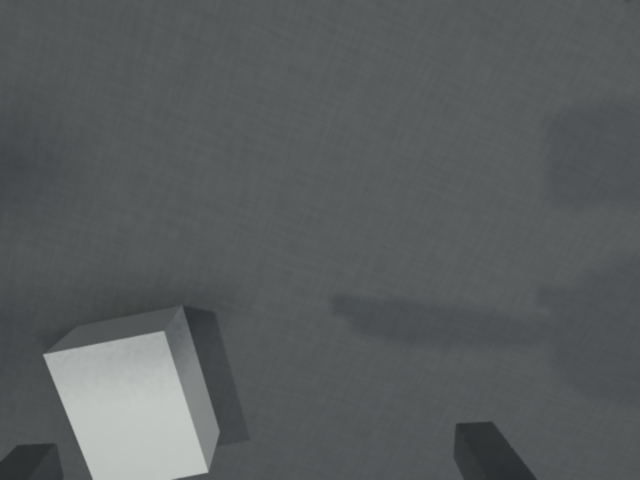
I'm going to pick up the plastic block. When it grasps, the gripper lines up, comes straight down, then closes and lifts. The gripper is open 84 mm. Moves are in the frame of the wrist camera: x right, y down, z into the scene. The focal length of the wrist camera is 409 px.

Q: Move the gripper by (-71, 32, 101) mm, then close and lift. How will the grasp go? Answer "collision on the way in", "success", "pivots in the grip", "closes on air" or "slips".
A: success

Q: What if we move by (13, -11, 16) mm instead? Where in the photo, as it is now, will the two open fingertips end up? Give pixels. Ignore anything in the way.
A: (151, 381) and (484, 366)

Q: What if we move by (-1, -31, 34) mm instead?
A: (132, 293) and (414, 282)

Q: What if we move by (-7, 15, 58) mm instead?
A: (144, 416) and (381, 404)

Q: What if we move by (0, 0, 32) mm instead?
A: (131, 401) and (418, 387)

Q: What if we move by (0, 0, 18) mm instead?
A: (105, 424) and (432, 408)

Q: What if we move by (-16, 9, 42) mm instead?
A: (94, 418) and (362, 406)

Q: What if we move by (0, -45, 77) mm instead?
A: (182, 244) and (392, 237)

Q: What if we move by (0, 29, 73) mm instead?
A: (179, 434) and (393, 423)
